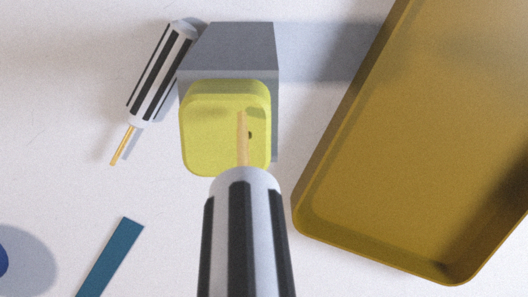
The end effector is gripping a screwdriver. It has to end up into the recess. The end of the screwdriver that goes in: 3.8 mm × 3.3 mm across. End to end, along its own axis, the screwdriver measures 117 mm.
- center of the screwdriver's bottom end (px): [241, 114]
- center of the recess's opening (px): [246, 135]
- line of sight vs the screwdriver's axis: 30°
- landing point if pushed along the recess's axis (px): [242, 111]
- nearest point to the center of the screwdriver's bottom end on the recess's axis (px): [246, 139]
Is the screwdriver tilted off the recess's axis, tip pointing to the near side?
yes
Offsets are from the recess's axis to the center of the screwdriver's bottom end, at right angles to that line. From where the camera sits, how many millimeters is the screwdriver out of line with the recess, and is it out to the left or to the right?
2.5 mm, to the left
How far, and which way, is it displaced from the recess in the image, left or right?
2.5 mm left
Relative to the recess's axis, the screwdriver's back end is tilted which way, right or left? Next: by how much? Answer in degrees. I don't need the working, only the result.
right, 5°
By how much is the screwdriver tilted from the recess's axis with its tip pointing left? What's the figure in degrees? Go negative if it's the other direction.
5
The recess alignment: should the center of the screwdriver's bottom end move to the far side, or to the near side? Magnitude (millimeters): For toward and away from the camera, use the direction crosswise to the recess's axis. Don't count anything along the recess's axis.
far side, 9.1 mm
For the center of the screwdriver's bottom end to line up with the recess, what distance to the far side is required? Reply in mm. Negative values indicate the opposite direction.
9.1
